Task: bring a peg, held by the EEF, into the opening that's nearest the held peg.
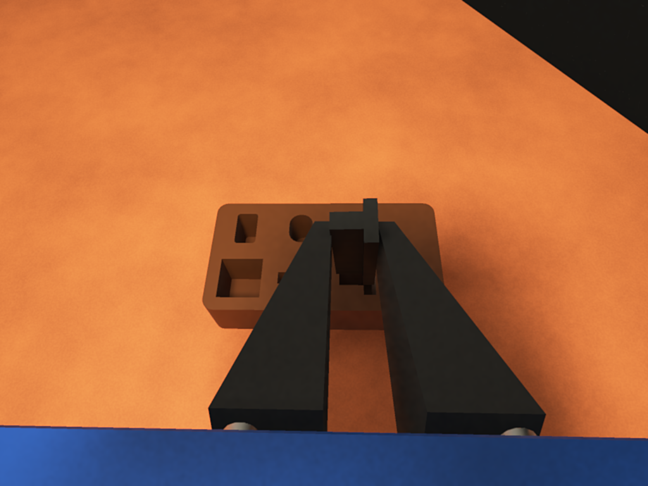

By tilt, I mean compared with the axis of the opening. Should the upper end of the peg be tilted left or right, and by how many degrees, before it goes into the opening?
Right, 2 degrees
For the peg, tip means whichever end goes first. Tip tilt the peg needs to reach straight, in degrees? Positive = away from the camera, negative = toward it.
-8°
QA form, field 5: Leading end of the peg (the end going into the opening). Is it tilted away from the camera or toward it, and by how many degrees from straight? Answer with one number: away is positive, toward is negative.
8°
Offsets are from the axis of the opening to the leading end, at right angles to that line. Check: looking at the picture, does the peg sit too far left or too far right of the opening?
Too far left
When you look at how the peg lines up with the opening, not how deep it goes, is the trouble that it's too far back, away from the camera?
No
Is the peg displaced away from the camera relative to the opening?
No
